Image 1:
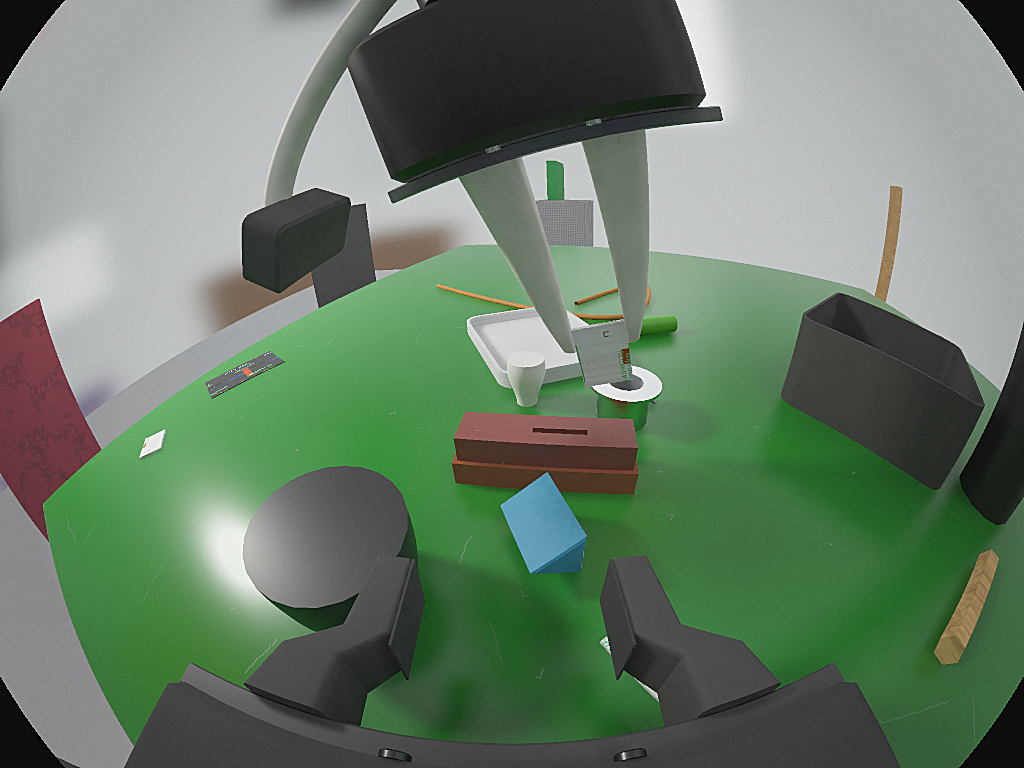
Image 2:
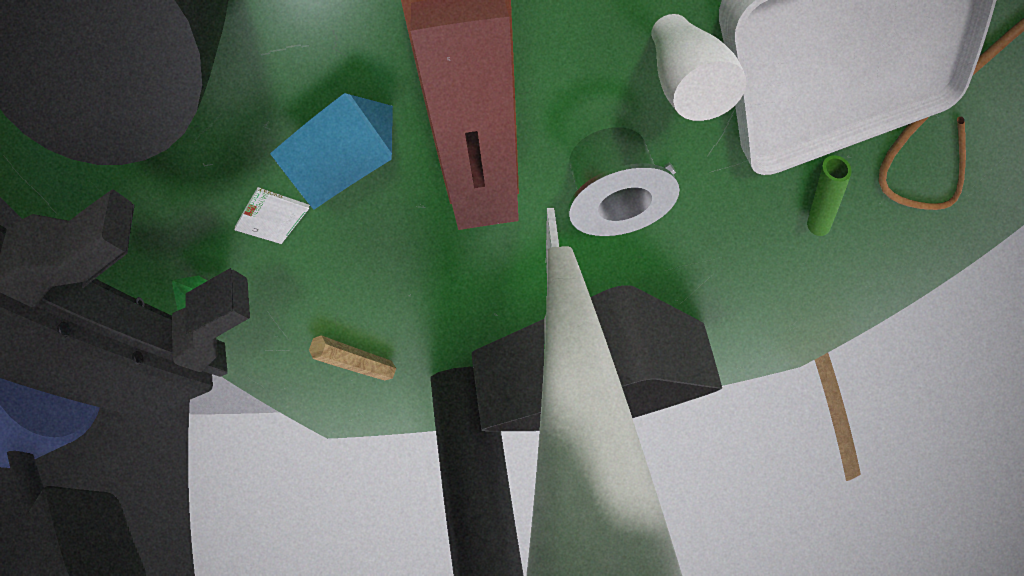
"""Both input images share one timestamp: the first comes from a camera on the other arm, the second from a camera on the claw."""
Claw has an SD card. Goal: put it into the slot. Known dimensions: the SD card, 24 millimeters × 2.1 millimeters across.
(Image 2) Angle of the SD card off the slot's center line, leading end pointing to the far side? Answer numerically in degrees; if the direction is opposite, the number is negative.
14.9
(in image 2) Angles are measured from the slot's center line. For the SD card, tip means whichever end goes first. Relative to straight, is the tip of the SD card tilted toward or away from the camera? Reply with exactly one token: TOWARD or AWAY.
AWAY
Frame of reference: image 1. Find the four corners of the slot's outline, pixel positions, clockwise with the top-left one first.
[533, 427], [587, 430], [587, 434], [532, 432]
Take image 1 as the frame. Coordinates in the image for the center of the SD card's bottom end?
[609, 382]
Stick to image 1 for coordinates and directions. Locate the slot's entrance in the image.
[560, 431]
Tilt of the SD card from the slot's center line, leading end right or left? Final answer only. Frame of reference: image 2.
Right
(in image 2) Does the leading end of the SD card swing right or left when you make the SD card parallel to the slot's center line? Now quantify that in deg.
Left, 5.3°
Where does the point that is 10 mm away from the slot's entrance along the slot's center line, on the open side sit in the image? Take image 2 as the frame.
[479, 187]
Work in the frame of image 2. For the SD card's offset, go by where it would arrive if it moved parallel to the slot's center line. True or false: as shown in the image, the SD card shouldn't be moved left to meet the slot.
False
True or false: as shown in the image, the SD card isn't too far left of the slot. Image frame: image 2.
True
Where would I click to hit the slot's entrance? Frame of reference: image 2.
[475, 161]
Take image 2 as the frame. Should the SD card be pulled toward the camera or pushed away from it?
pulled
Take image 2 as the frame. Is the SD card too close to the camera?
No.
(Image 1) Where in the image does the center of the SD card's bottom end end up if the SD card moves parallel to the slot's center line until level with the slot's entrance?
[606, 409]
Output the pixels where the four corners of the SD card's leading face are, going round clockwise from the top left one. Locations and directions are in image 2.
[547, 207], [553, 207], [551, 260], [545, 261]
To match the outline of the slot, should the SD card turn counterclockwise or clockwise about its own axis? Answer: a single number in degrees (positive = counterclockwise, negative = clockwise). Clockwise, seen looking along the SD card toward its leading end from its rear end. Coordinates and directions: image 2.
1.3
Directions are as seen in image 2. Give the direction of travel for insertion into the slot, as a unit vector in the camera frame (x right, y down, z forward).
[-0.15, -0.89, 0.43]
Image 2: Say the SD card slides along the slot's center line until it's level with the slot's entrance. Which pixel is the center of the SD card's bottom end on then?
[540, 197]
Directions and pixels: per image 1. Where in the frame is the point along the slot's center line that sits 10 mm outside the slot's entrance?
[560, 413]
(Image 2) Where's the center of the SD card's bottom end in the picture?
[549, 235]
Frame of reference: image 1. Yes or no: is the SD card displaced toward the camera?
No
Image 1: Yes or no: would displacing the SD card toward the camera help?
Yes
